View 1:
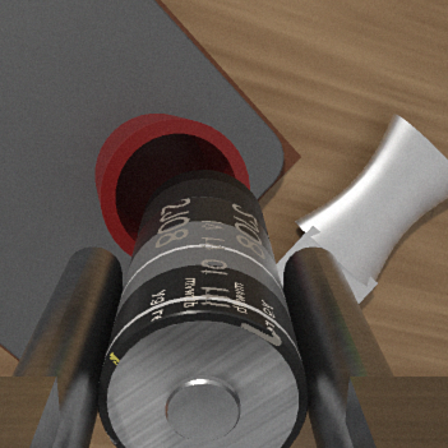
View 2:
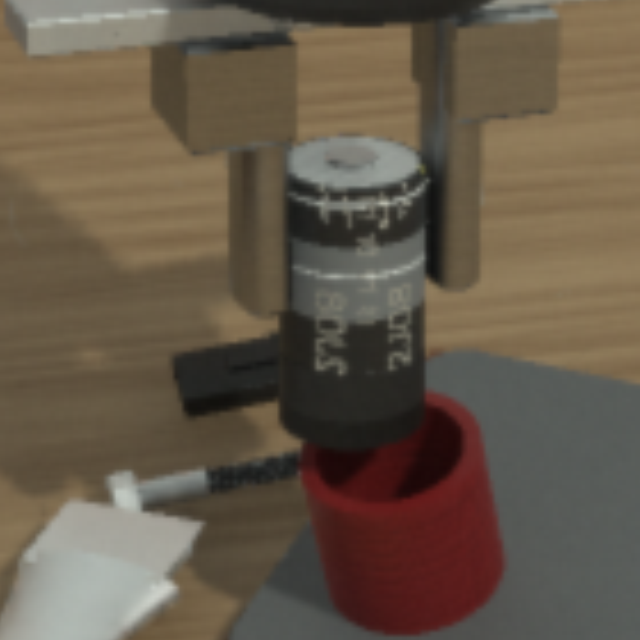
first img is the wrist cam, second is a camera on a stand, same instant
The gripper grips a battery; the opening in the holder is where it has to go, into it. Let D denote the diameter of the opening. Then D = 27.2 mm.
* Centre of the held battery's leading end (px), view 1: (202, 226)
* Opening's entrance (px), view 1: (177, 195)
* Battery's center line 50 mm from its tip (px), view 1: (202, 404)
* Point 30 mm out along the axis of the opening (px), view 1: (212, 230)
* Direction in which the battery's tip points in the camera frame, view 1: [0.00, -0.28, 0.96]
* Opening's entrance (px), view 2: (390, 450)
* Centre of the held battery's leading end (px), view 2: (351, 418)
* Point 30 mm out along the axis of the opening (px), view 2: (362, 324)
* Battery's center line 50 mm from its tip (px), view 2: (351, 161)
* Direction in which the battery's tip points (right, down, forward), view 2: [-0.05, 0.91, 0.41]
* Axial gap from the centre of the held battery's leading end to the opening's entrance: 5.0 mm
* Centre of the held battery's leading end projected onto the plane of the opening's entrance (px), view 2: (356, 439)
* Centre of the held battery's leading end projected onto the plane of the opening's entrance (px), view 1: (197, 221)
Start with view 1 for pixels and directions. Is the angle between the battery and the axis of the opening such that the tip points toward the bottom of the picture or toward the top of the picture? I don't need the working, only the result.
Up
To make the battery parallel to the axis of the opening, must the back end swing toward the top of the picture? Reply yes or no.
Yes
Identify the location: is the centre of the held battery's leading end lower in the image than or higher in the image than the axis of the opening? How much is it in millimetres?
Lower, 6.1 mm
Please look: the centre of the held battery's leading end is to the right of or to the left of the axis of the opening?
Right
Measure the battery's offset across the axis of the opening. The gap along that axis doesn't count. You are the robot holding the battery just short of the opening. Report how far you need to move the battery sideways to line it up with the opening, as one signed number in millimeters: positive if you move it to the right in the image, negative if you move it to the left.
-4.4 mm
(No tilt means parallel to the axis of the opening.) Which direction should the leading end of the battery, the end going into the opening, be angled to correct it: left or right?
left
